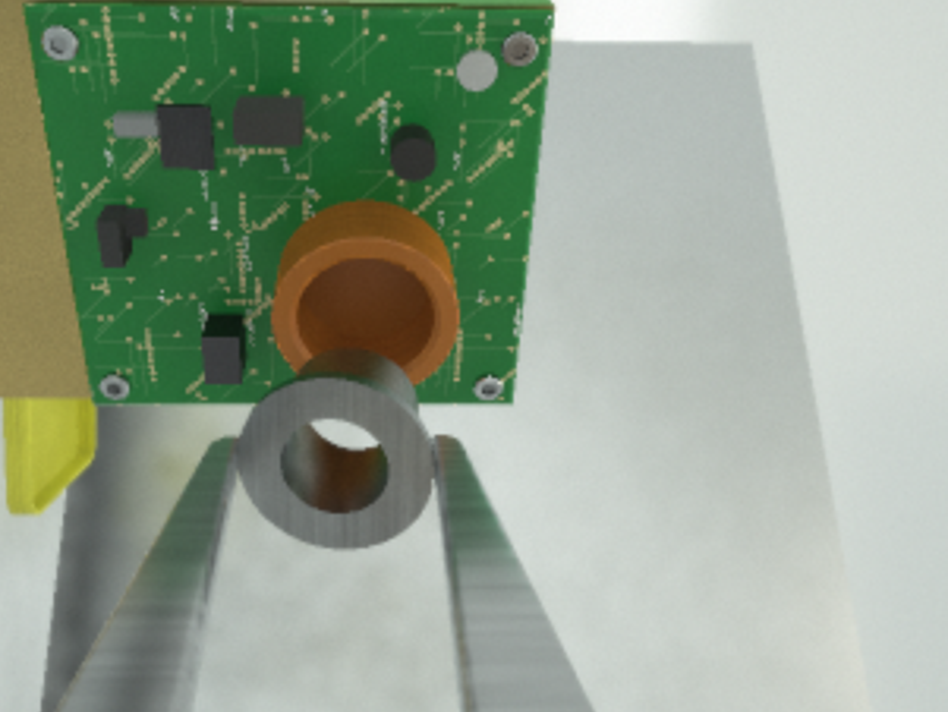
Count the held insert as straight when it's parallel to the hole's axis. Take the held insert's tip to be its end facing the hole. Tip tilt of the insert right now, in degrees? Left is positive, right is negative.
-8.2°

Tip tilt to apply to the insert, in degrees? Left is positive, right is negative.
+8.2°

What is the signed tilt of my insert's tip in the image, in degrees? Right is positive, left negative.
8.2°

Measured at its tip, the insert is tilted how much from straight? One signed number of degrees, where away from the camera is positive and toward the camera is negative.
+7.3°

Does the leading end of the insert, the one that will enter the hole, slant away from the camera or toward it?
away

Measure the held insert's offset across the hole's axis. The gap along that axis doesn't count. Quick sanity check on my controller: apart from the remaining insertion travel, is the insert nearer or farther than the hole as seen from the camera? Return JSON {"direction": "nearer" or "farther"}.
{"direction": "farther"}

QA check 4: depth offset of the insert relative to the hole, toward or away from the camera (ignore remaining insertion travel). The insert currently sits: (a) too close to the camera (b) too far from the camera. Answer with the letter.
b

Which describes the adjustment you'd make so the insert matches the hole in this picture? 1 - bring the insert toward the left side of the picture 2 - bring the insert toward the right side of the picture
2
